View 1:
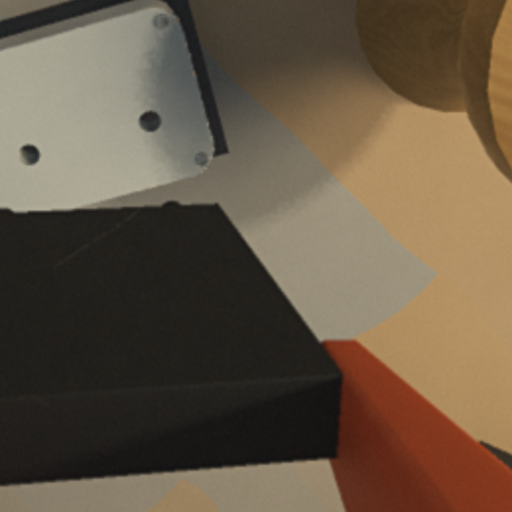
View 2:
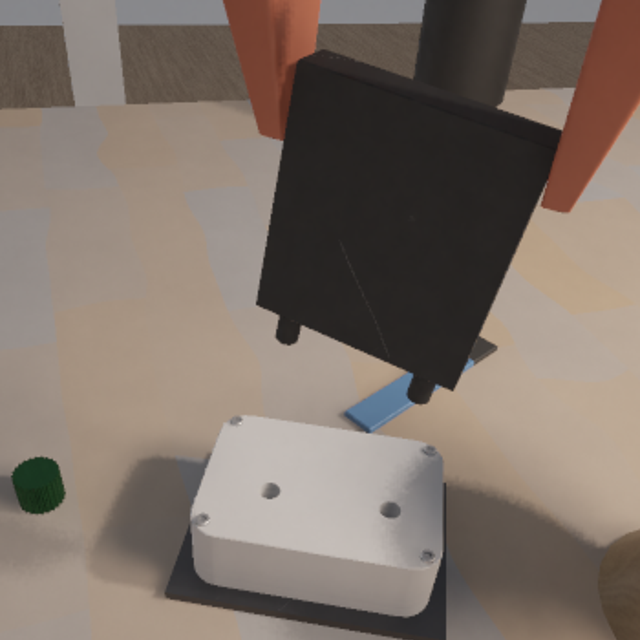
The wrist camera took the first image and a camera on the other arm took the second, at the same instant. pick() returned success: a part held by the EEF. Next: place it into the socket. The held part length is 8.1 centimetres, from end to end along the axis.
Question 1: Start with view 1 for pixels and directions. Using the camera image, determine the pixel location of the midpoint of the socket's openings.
(89, 138)

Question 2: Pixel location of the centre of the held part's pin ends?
(88, 215)

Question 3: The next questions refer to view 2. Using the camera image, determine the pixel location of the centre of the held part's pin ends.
(350, 367)

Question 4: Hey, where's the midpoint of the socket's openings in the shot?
(329, 500)

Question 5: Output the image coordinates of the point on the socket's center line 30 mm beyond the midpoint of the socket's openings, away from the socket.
(336, 440)

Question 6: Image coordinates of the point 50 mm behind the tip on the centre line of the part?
(395, 218)

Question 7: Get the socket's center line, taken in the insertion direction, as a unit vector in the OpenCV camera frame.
[-0.06, 0.77, 0.64]

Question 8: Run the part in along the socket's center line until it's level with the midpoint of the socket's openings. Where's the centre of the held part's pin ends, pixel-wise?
(333, 502)

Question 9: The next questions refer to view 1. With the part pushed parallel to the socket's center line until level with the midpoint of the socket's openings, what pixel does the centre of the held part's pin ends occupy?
(93, 139)

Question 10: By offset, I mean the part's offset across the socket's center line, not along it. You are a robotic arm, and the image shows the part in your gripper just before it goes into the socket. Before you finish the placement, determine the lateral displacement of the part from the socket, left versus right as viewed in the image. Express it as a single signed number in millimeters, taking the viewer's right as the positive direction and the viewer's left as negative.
+2 mm

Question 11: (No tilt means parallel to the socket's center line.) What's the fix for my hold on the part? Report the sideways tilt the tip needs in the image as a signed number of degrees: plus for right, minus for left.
7°

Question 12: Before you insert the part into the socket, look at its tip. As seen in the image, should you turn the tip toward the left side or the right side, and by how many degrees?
The right side, 7 degrees

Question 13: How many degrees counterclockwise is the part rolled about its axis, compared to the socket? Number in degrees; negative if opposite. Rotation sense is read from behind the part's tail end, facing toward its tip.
-16

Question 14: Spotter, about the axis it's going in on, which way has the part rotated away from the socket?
Clockwise

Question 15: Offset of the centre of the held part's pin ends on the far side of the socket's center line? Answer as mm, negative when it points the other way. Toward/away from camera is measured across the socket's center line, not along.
0

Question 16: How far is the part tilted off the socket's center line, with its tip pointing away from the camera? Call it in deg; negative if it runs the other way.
+3

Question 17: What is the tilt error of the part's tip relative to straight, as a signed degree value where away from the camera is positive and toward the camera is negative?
+3°
